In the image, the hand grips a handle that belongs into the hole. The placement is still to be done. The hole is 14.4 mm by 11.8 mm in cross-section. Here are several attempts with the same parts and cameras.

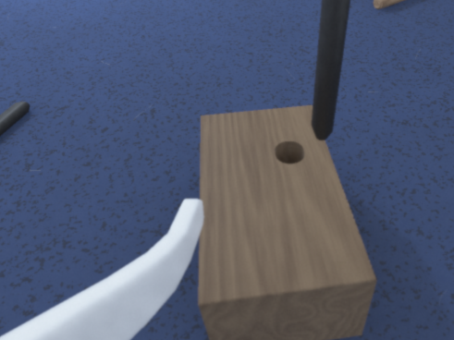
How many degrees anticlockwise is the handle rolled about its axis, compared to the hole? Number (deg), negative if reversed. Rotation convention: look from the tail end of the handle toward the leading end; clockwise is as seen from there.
+4.2
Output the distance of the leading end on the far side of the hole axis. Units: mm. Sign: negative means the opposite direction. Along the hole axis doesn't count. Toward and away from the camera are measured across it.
-5.6

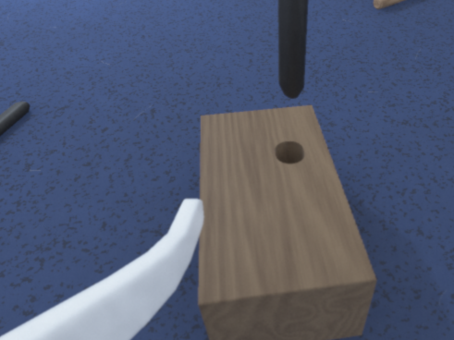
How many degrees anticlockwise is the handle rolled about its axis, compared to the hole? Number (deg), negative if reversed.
+30.4
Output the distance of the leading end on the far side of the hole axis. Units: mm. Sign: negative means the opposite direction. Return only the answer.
-2.3

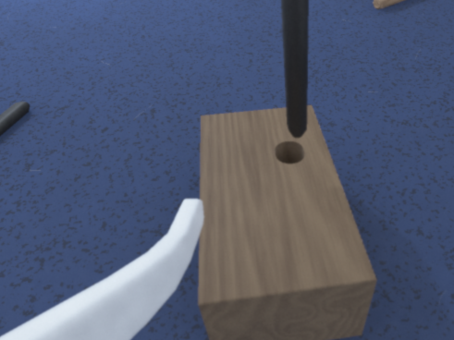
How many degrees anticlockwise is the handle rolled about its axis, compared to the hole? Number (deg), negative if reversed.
+0.4
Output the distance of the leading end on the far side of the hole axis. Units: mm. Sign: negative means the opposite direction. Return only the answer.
-2.3

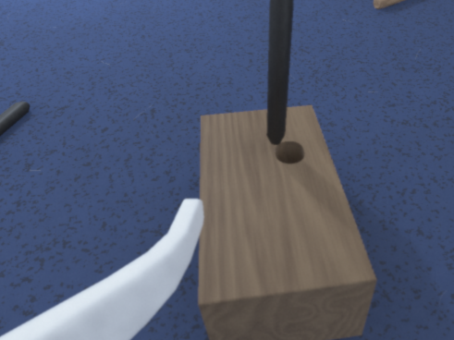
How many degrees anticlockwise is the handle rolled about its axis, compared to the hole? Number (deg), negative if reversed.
-16.7
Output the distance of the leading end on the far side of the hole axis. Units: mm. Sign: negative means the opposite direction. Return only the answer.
+2.4

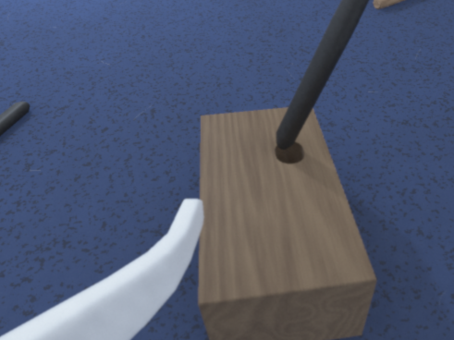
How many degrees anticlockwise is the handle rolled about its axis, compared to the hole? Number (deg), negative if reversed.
+5.6
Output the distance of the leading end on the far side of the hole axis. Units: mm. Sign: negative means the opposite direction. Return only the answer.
+3.4

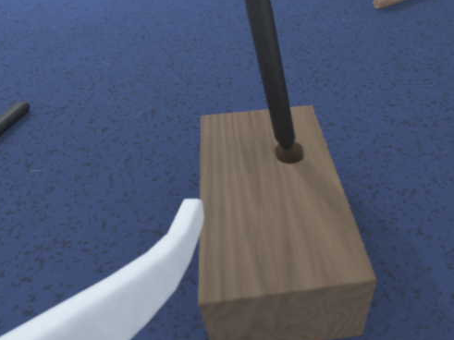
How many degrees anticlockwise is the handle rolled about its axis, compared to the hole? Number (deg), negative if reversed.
+19.8
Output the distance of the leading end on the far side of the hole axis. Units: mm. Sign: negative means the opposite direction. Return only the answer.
+0.6

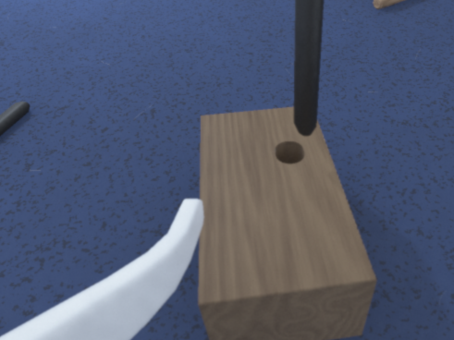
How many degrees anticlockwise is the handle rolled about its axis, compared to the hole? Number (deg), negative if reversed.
+29.8
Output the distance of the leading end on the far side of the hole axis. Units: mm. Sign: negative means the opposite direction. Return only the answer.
+1.0

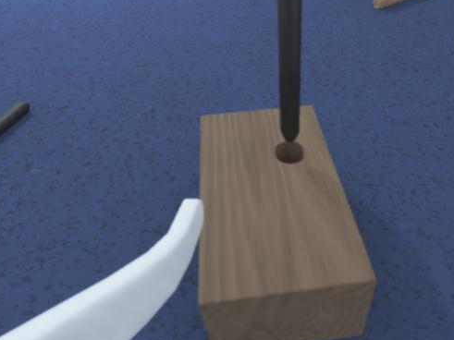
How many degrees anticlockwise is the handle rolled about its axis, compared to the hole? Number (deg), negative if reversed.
0.0
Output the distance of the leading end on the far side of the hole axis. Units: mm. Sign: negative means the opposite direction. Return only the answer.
0.0
